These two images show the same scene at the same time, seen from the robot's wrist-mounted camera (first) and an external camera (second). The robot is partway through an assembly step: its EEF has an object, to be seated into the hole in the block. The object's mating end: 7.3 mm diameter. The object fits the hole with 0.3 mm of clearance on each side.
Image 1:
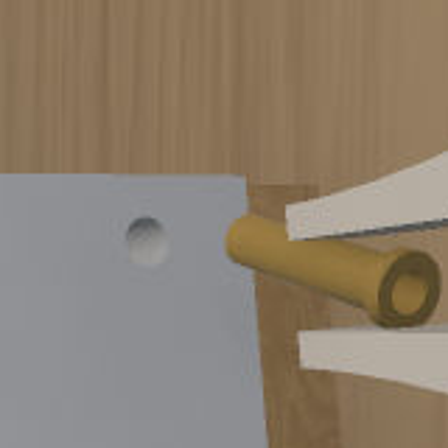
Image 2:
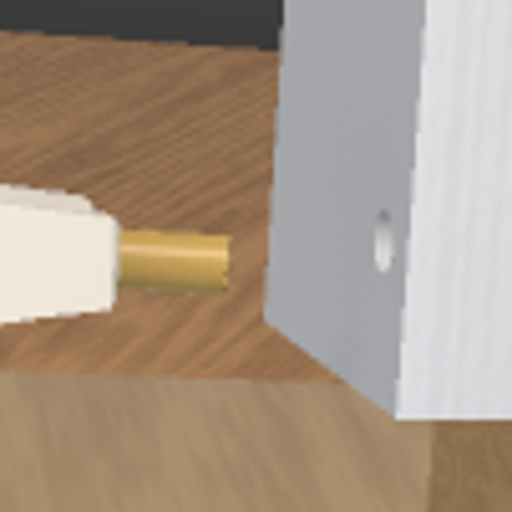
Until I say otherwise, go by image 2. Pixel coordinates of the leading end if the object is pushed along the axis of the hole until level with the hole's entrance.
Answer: (378, 266)

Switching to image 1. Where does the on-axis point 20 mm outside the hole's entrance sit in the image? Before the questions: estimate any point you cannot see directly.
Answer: (230, 229)

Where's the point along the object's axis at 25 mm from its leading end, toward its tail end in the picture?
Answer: (383, 284)

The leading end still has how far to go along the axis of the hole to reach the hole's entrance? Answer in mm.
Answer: 19.0 mm

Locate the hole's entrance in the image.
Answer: (147, 242)

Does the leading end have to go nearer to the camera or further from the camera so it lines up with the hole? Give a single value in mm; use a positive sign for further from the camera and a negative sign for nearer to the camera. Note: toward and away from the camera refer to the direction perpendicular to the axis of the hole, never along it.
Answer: -3.3

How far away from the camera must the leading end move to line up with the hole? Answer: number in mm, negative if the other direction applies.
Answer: -3.3

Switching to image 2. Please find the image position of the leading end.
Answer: (228, 265)

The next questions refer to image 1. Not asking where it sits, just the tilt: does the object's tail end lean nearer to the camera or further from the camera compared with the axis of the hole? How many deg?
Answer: nearer, 2 degrees

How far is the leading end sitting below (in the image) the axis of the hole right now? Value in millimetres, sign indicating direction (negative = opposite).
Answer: 1.7

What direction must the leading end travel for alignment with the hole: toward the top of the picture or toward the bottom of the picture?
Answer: up

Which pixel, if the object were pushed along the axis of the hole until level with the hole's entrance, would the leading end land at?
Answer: (166, 250)

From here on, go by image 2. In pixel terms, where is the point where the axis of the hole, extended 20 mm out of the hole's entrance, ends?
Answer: (224, 239)

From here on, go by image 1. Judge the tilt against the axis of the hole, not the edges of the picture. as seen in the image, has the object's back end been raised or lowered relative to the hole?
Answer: it's been lowered.

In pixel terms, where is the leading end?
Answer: (246, 239)

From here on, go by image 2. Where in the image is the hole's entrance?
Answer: (383, 241)

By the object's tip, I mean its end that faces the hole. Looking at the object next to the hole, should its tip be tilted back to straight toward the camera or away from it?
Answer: Its tip should be tilted back away from the camera.

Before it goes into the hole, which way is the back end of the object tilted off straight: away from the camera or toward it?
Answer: The back end is tilted 17° away from the camera.
